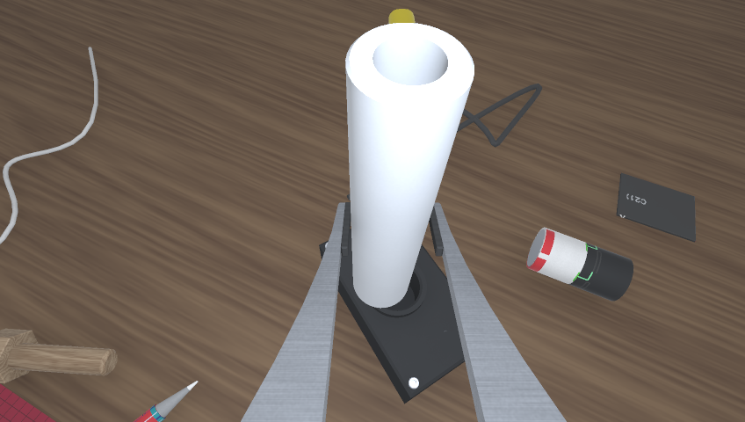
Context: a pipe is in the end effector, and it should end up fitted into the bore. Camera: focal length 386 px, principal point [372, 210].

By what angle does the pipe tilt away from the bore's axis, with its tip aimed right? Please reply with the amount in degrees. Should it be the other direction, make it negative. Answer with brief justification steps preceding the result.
Tip at [380, 280]
50 mm back along its center line: [386, 237]
If it were straight, that would be at [387, 236]
The difference has a component of 0.5 px left
At about 2.36 px/mm, that's 0.5 / 2.36 = 0.2 mm
Its rear end leans asin(0.2 / 50) = 0° that way
Answer: 0
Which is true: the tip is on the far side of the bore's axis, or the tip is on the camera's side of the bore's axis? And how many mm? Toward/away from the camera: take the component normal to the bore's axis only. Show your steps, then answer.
Tip at [380, 280], bore at [395, 284]
Gap along the axis ≈ 38.3 mm
Pushed straight in, it lands at [377, 303]
Its miss has a component of 22.3 px towards the camera
Scale that way ≈ 1.53 px/mm
Offset = 22.3 / 1.53 = 14.6 mm
Answer: camera's side, 14.6 mm
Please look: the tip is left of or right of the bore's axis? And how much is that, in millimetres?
left, 9.1 mm
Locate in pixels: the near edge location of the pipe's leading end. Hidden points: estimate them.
[375, 307]
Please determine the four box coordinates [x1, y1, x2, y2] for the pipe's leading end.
[353, 255, 408, 307]
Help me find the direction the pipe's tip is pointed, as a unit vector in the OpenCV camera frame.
[-0.03, 0.52, 0.86]
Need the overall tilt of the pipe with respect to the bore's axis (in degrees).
1°
